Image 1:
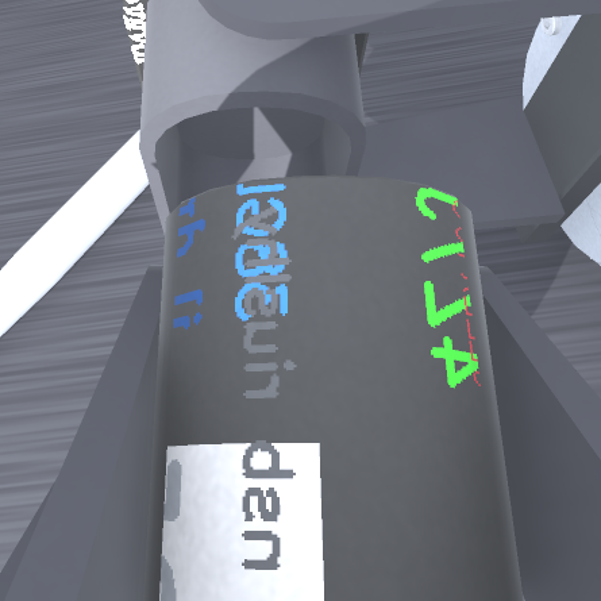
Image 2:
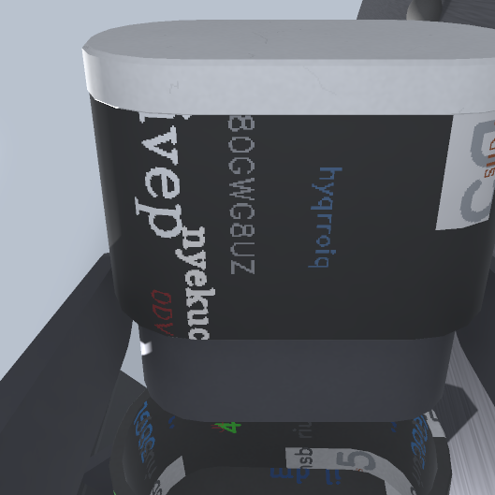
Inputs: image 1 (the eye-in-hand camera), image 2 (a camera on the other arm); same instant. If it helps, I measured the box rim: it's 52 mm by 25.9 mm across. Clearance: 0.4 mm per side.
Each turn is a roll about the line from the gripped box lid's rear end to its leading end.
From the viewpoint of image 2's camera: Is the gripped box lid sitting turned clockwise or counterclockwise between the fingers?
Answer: clockwise

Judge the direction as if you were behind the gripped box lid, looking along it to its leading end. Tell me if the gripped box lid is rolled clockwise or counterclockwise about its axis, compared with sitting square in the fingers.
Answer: counterclockwise

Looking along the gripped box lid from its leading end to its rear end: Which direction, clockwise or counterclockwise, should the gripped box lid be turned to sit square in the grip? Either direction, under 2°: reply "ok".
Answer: counterclockwise

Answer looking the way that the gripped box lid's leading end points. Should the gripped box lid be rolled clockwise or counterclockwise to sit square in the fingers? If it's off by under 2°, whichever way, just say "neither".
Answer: clockwise
